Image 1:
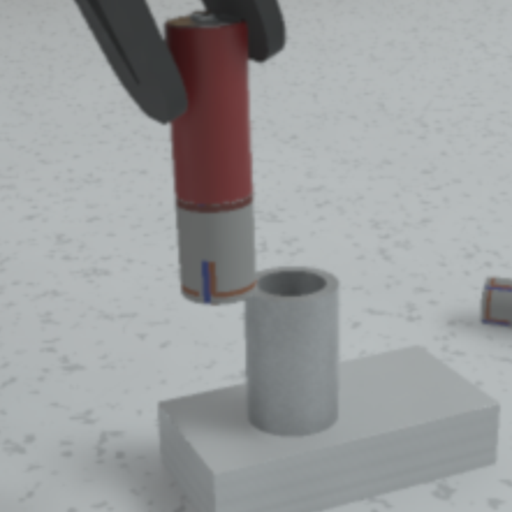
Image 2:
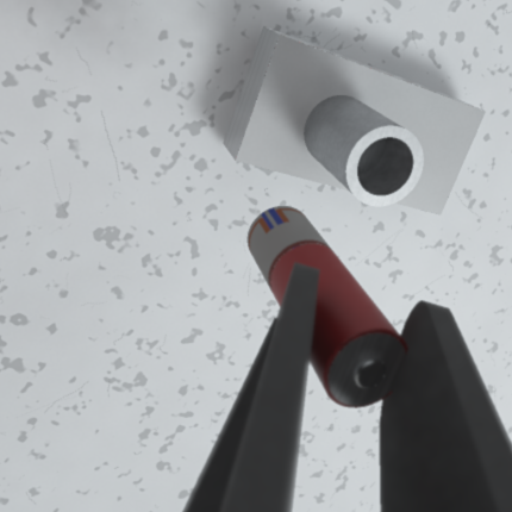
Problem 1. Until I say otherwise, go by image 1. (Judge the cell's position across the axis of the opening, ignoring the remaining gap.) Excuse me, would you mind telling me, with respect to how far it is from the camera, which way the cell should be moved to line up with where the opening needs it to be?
Farther from the camera

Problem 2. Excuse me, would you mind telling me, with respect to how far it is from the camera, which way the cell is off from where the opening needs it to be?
Too near the camera

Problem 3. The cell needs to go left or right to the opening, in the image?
Right

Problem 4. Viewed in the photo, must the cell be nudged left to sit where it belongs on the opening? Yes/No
No
